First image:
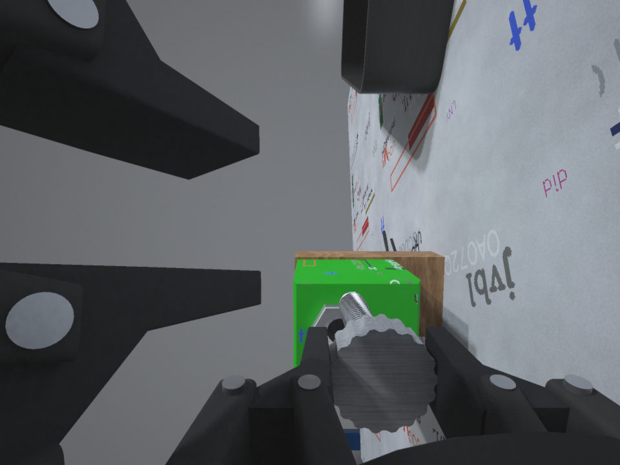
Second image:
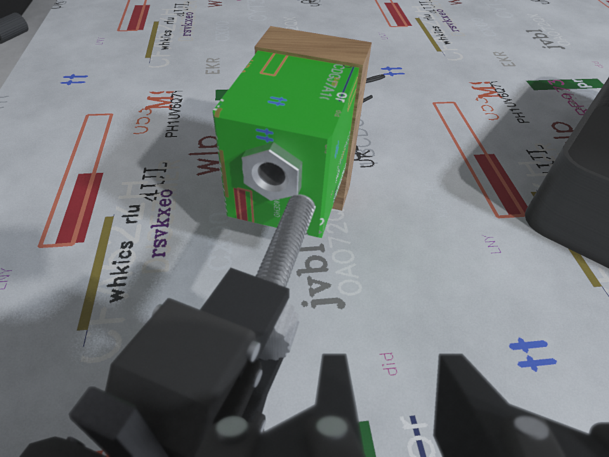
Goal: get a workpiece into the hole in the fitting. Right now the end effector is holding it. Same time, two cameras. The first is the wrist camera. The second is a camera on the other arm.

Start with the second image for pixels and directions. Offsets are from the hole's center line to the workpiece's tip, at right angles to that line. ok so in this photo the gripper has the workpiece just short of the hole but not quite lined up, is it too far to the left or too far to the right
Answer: too far to the right
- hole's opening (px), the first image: (340, 332)
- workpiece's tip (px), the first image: (351, 304)
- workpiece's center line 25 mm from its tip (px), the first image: (360, 324)
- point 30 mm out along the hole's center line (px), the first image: (347, 363)
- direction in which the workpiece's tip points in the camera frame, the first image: [0.00, -0.10, 1.00]
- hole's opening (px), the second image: (269, 177)
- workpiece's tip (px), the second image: (302, 204)
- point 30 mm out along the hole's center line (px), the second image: (245, 226)
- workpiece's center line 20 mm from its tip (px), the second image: (288, 238)
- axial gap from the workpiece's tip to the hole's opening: 7.5 mm
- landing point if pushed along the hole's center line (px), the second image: (306, 192)
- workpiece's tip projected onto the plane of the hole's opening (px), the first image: (349, 299)
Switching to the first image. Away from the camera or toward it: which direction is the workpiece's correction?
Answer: Away from the camera.
